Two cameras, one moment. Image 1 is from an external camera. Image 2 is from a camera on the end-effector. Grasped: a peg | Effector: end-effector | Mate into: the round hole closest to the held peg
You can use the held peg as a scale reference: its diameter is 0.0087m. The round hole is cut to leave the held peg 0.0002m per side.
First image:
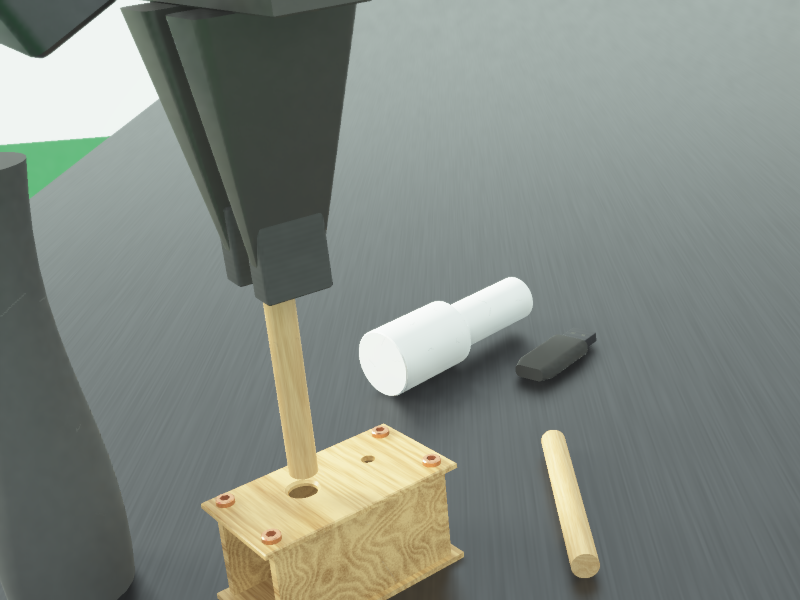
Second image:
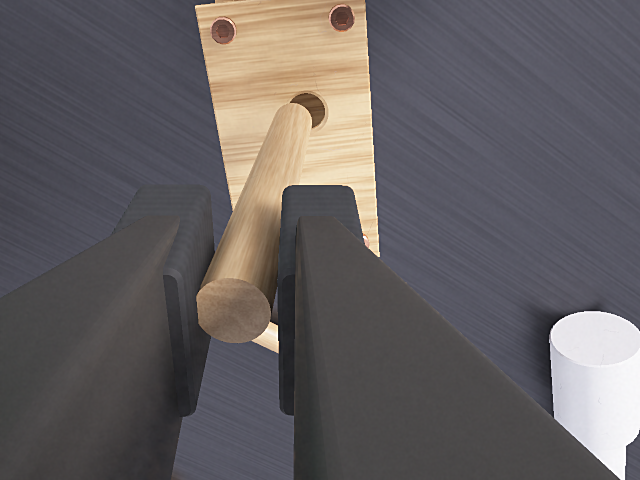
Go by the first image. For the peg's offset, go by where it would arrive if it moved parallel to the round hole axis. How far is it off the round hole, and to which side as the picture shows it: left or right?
1.0 mm to the right

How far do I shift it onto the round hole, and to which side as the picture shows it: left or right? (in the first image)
1.0 mm to the left

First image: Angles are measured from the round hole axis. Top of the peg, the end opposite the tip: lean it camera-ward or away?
Away

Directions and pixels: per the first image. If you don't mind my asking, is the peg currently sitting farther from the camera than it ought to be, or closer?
closer
